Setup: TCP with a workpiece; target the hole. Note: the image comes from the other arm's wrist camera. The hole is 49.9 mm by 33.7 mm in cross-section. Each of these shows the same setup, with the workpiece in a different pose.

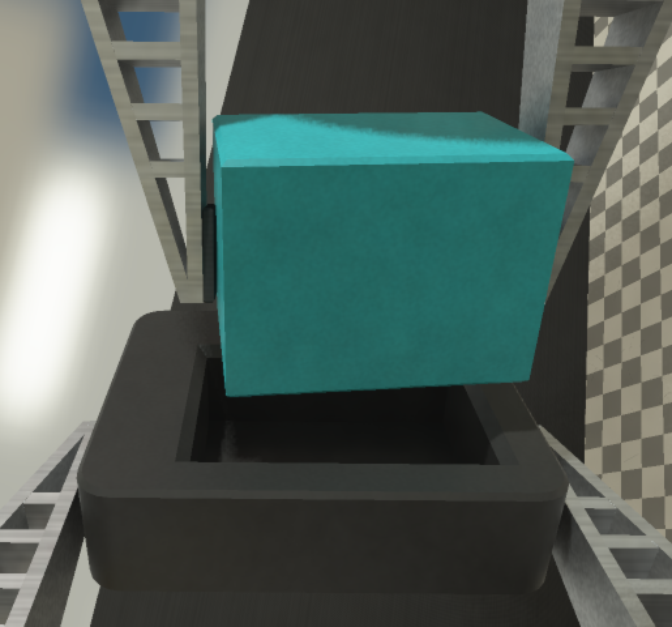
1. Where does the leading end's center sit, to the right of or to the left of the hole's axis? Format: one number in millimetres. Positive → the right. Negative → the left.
+3.0

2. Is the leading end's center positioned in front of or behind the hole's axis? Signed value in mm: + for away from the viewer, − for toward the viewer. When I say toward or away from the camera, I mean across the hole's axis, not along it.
+2.8

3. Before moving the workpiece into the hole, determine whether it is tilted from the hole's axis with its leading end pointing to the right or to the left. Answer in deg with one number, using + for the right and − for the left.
0

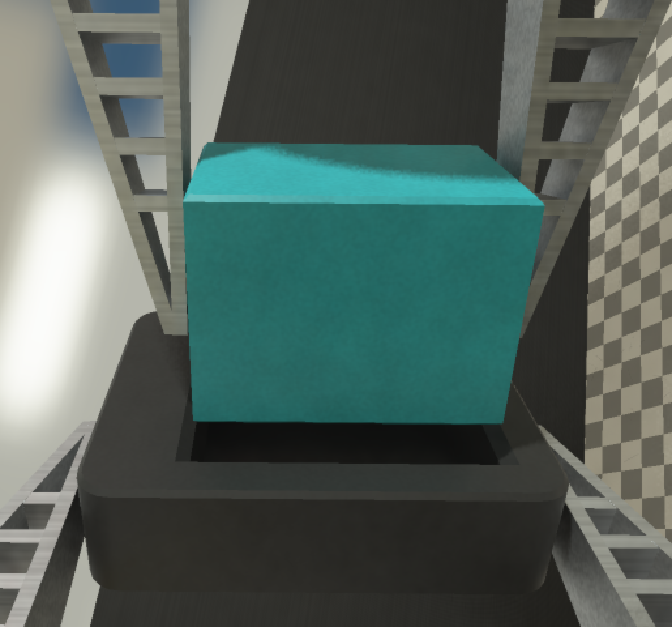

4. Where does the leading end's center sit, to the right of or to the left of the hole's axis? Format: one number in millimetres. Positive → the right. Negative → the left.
0.0

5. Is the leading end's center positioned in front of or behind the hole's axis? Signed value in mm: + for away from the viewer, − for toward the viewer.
0.0

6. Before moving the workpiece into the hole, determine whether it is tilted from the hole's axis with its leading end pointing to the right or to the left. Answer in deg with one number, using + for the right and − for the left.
0

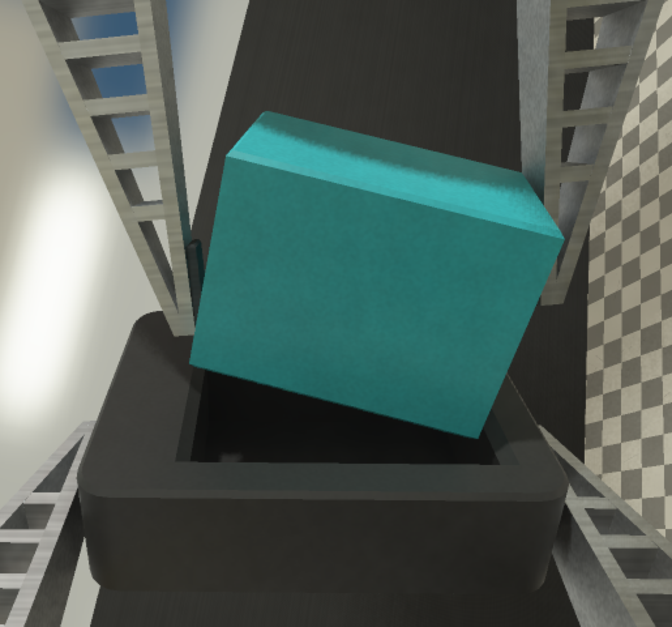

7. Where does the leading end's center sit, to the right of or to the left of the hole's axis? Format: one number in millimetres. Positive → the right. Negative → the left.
-0.5

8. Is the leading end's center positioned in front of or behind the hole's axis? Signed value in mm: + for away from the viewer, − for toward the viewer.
+5.2

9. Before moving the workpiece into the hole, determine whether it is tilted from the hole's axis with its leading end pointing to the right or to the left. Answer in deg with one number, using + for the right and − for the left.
-11

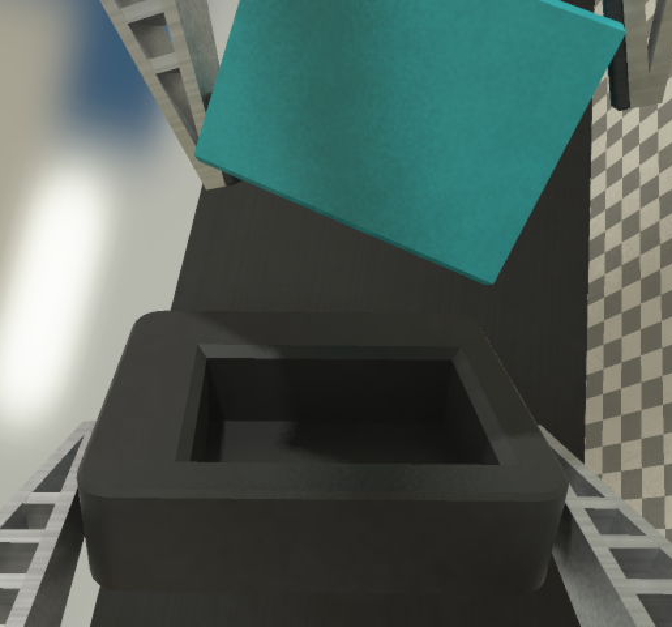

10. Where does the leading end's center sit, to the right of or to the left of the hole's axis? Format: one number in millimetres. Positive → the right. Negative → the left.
+1.0

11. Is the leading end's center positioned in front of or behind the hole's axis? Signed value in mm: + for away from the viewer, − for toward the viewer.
+8.0

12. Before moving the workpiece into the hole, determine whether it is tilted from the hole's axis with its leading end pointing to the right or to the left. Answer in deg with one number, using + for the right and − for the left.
-18

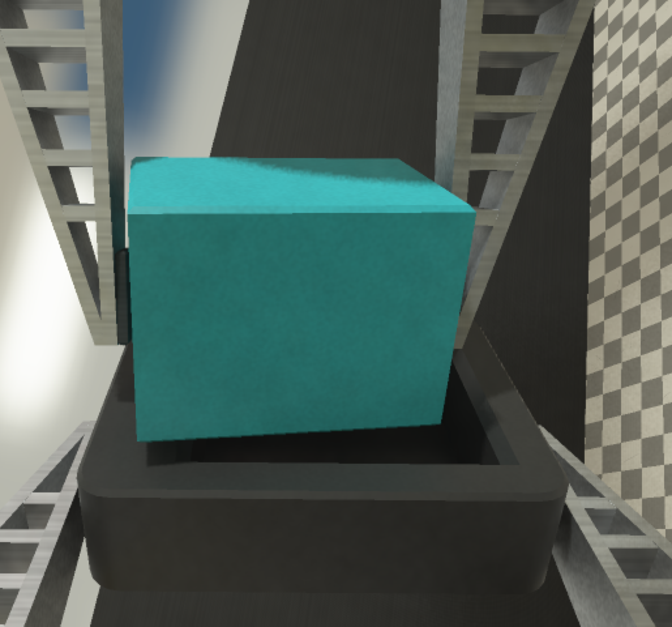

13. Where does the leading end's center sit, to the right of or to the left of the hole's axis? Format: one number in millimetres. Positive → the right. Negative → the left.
-10.9

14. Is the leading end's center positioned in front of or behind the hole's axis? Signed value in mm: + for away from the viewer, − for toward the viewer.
-1.6

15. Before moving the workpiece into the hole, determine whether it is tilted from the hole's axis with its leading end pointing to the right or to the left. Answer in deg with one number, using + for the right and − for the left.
-2

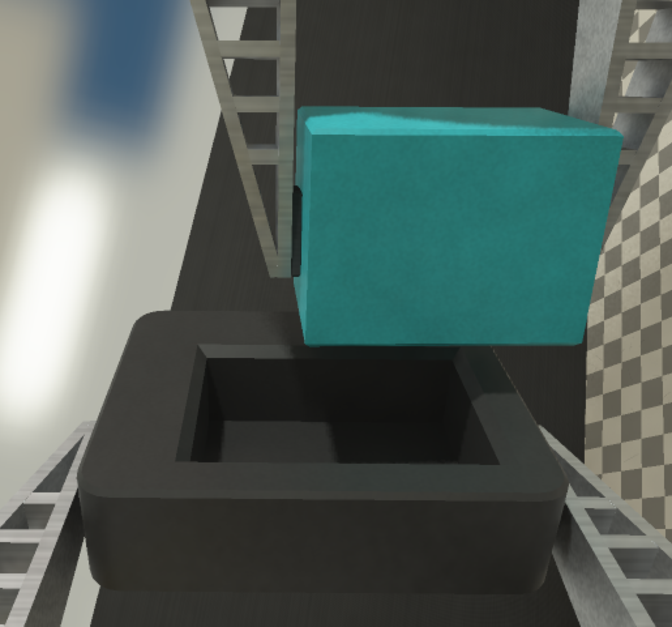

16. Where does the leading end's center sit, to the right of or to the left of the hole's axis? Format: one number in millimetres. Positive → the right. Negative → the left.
+14.2

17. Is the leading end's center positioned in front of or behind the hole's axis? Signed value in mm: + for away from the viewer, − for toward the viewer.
+18.7

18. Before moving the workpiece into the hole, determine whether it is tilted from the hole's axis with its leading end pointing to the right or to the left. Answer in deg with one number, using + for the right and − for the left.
+1
